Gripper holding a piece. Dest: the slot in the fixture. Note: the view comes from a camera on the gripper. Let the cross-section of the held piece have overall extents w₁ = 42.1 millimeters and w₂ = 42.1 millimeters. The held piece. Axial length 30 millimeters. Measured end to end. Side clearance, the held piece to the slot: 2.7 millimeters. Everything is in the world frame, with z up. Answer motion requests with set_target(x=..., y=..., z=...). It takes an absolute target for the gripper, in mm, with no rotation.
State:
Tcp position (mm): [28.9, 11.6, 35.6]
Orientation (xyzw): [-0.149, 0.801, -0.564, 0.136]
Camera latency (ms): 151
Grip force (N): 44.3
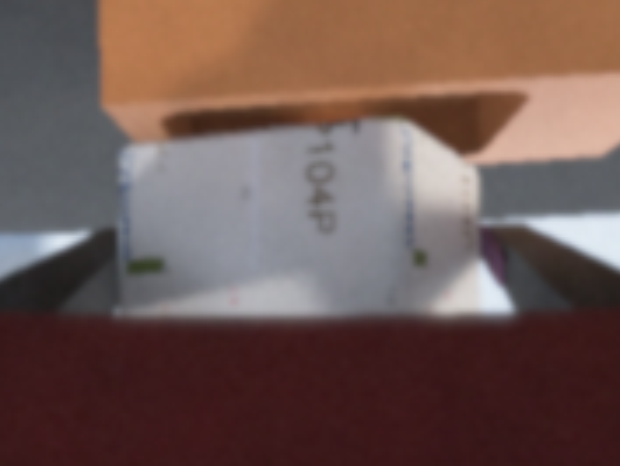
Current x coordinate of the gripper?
28.9
